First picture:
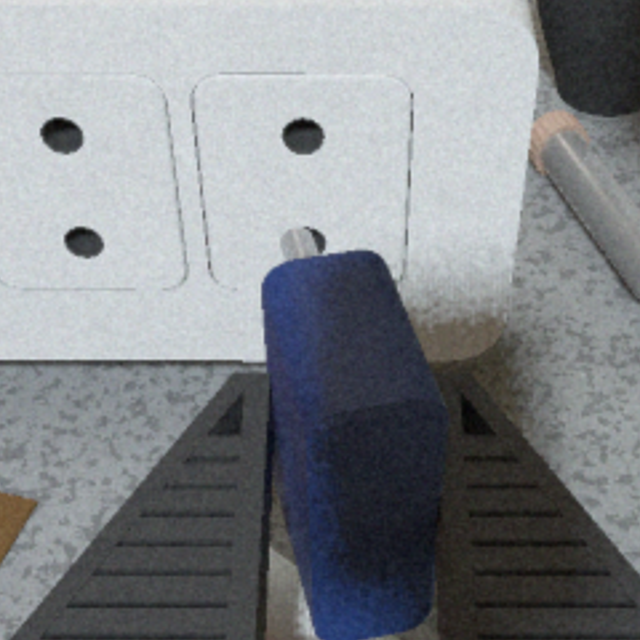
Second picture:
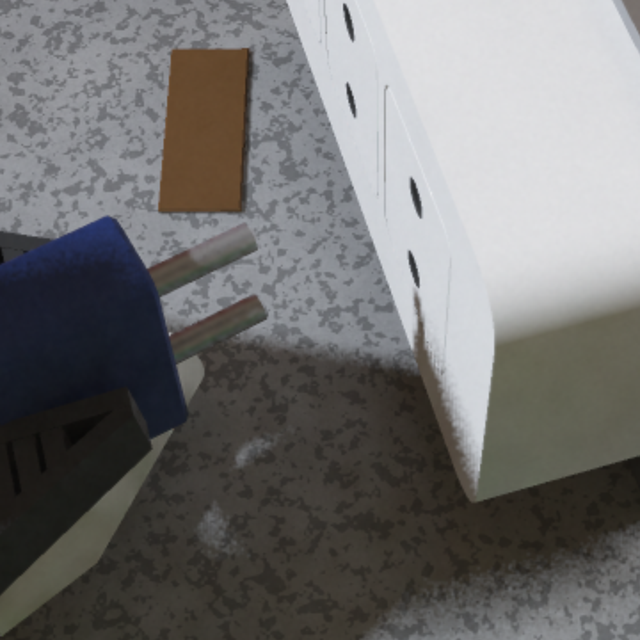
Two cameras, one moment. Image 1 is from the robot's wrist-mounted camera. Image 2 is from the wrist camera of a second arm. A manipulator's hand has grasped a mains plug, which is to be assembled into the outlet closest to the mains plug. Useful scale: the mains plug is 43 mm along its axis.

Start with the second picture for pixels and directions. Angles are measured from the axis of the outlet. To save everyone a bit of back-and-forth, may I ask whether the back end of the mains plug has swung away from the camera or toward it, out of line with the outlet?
Toward

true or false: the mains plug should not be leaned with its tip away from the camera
true

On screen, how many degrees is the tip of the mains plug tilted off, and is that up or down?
12°, up

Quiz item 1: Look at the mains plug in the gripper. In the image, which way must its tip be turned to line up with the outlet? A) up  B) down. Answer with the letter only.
B
